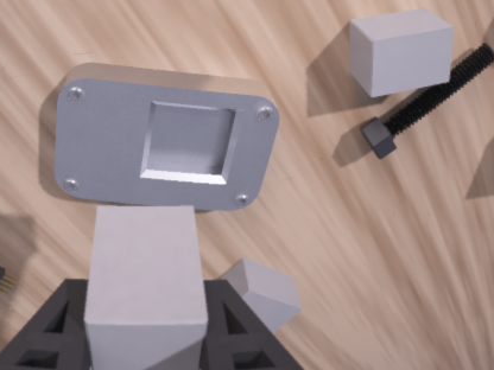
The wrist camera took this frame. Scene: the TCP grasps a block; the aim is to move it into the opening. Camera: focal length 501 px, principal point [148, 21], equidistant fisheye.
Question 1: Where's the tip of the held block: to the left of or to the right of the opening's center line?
left

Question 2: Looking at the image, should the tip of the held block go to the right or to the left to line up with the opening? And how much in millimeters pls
right, 12.4 mm

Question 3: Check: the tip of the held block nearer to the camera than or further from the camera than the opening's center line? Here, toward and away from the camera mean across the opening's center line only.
nearer

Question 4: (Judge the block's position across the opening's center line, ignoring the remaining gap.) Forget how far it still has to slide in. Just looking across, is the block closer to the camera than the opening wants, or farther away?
closer

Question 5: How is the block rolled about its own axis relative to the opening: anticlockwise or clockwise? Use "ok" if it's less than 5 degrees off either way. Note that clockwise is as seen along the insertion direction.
anticlockwise

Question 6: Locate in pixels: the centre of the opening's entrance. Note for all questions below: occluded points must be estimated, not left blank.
[190, 145]

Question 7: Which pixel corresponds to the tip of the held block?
[145, 238]

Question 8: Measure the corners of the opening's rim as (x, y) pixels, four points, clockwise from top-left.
[156, 107], [237, 114], [221, 179], [146, 173]

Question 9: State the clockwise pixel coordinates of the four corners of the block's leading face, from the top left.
[100, 206], [190, 206], [186, 266], [104, 266]

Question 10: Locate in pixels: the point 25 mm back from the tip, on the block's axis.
[145, 339]

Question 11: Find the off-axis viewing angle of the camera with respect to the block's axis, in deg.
44 degrees

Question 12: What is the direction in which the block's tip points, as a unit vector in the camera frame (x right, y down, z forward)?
[-0.01, -0.33, 0.94]

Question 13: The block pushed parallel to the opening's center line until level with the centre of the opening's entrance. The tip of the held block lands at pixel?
[146, 108]
